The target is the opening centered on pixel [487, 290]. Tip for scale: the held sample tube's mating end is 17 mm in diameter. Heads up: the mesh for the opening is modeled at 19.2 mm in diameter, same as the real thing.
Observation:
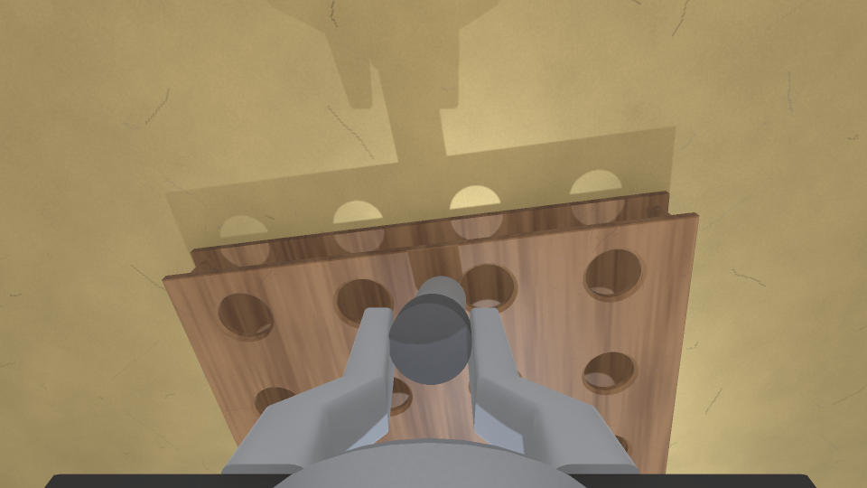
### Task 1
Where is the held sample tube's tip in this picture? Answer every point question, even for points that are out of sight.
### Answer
(441, 299)

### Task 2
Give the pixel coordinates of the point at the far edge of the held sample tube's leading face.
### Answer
(443, 321)

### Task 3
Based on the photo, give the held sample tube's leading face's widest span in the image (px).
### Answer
44 px

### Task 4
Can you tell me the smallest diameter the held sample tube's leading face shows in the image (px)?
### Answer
43 px

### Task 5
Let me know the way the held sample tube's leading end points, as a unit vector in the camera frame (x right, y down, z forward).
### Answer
[0.08, -0.10, 0.99]

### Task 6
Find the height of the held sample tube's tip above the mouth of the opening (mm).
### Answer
3.8 mm

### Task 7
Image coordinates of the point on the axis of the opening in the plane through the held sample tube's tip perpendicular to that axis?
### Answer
(488, 296)

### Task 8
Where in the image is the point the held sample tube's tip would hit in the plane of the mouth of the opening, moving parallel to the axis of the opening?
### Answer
(441, 293)

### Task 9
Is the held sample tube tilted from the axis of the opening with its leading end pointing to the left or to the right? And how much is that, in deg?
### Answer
Right, 2°

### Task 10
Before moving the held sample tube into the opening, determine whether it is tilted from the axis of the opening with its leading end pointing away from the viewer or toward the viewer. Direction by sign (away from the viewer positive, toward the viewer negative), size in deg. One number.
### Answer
21

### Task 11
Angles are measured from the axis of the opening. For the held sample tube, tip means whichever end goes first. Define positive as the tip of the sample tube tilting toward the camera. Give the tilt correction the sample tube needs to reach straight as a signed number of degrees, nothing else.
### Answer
21
